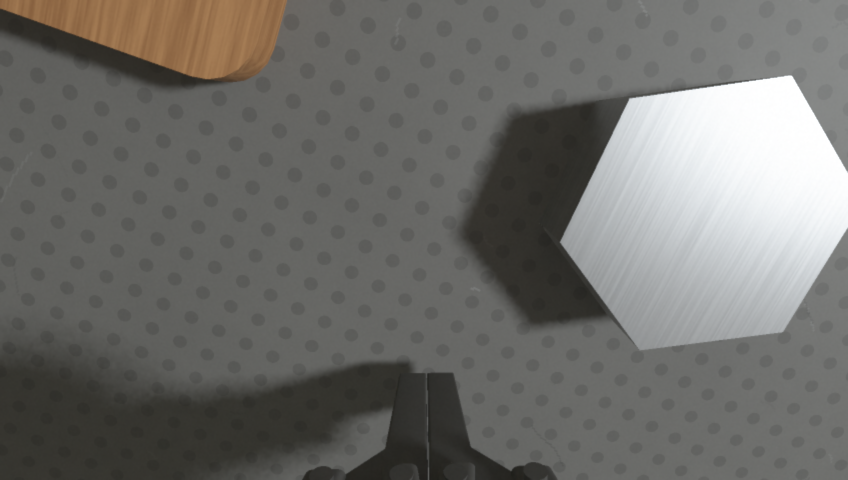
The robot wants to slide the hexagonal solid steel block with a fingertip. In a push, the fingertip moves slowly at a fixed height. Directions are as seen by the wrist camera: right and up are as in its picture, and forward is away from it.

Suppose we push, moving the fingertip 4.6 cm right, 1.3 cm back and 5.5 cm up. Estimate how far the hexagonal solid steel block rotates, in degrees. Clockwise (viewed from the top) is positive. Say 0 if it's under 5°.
30

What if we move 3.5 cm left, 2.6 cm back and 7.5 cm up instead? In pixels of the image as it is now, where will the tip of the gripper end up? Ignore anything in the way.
(266, 82)

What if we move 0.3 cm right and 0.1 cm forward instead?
(439, 393)

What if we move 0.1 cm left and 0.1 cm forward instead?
(424, 392)

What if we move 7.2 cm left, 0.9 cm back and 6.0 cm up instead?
(137, 162)
